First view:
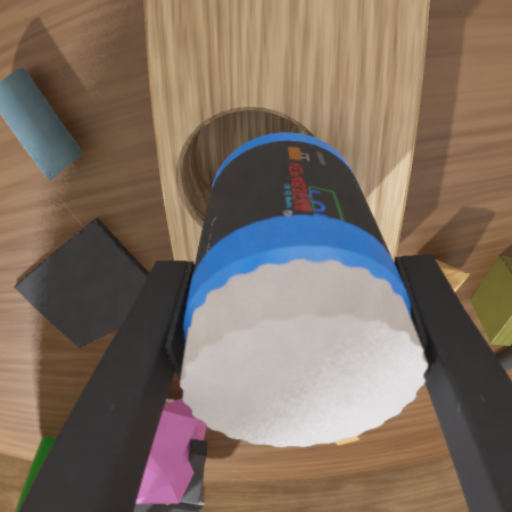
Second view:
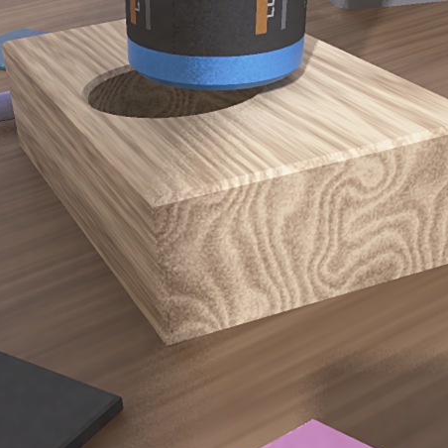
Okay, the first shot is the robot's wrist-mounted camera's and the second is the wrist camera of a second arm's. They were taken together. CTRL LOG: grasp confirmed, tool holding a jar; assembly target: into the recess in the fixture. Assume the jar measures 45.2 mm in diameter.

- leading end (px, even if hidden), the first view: (284,199)
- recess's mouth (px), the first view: (251,182)
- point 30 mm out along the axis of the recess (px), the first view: (242,235)
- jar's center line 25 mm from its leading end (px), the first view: (289,247)
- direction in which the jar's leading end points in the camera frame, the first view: [-0.07, -0.51, 0.86]
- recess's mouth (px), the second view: (174,84)
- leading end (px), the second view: (214,64)
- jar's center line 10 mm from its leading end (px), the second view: (215,24)
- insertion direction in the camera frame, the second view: [0.08, 0.82, 0.57]
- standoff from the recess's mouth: 4.2 mm
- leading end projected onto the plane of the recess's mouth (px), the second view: (215,80)
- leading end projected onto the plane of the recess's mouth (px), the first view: (284,192)

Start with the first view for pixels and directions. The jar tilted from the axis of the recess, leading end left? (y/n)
yes

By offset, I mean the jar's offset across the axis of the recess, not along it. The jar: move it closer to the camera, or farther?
Closer

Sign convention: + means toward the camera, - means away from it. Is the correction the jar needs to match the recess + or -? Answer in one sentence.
The correction is +.

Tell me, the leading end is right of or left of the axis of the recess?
right

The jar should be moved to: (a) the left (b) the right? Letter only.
a

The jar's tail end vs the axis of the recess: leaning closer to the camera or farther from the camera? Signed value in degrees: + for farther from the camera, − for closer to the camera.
1

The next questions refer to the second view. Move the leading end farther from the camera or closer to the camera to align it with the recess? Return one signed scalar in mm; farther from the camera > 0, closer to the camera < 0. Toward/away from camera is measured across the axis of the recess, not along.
-0.6

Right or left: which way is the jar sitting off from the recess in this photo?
right

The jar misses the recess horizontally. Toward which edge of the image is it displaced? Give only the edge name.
right
